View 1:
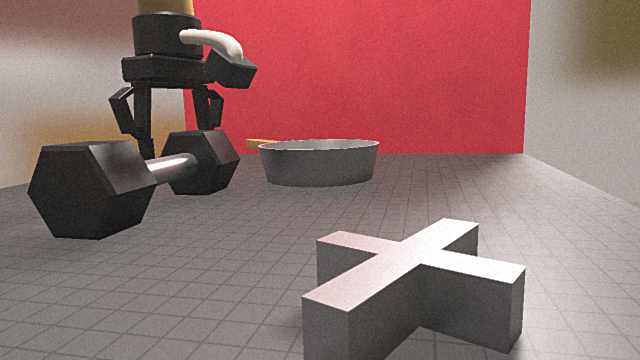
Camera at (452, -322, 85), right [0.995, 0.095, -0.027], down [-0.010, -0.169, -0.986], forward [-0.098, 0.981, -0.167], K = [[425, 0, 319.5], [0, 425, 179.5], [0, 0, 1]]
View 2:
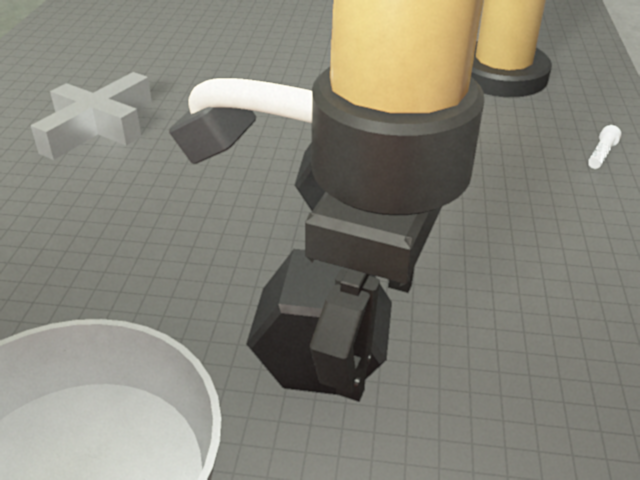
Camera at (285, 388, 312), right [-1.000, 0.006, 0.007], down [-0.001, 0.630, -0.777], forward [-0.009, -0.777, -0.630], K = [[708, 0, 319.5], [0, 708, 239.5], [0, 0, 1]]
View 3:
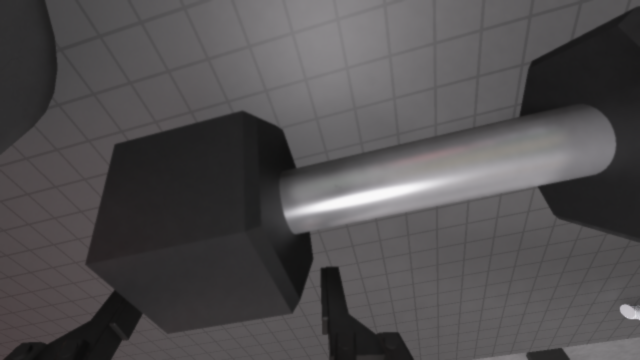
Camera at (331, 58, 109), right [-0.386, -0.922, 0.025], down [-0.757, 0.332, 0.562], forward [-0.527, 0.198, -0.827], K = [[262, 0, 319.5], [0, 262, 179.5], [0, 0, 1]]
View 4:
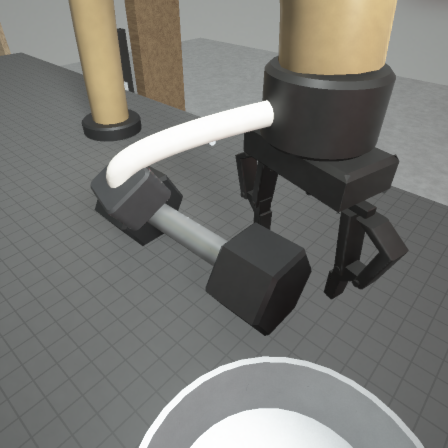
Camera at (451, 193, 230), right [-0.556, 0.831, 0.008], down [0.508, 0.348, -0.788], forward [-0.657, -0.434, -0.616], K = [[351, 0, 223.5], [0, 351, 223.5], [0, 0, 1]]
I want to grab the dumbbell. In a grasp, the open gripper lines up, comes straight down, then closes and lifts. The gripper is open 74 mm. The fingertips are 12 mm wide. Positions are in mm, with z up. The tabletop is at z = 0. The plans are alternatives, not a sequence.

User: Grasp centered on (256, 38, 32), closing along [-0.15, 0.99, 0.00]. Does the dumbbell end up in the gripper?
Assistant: No.

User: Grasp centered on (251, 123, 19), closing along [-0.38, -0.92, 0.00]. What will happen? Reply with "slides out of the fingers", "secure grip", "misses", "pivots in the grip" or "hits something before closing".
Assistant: slides out of the fingers
